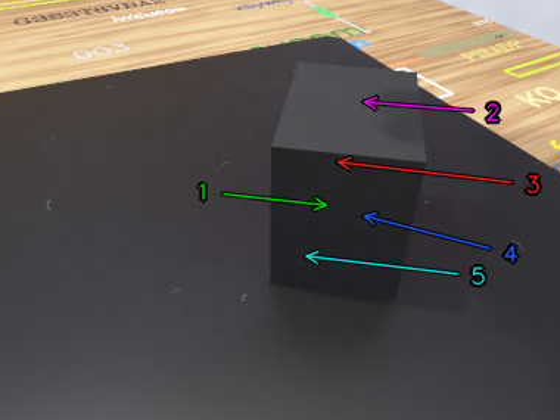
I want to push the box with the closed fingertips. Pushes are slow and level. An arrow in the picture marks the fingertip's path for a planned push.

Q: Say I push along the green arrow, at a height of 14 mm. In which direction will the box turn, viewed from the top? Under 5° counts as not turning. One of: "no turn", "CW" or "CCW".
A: no turn
